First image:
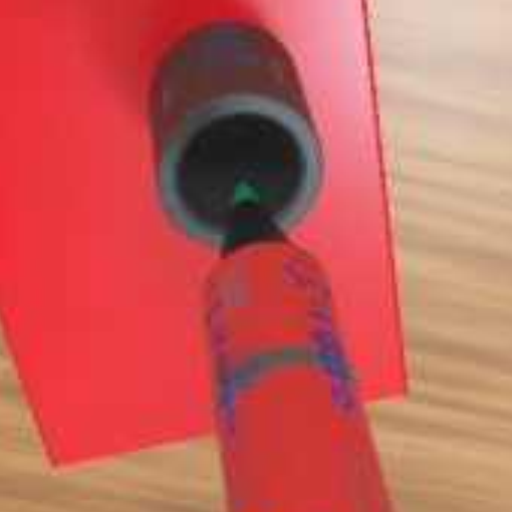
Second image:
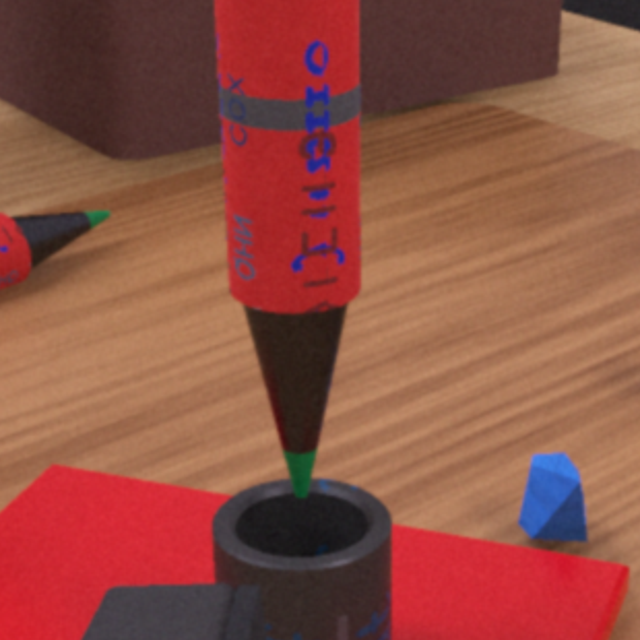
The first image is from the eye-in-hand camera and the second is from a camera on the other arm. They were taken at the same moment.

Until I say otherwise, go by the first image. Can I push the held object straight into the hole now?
Yes. It's lined up and straight, so push it straight in.
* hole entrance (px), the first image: (239, 176)
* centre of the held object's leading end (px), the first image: (242, 189)
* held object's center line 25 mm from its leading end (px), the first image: (260, 277)
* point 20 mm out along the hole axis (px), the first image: (253, 243)
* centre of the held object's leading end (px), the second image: (301, 494)
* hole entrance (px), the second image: (301, 519)
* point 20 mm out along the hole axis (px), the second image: (298, 389)
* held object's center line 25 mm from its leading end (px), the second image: (296, 327)
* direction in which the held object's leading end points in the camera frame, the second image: [-0.03, 0.87, 0.50]
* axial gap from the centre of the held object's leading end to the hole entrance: 4 mm
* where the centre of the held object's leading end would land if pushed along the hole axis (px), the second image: (302, 519)
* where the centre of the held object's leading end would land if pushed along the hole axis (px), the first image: (239, 176)
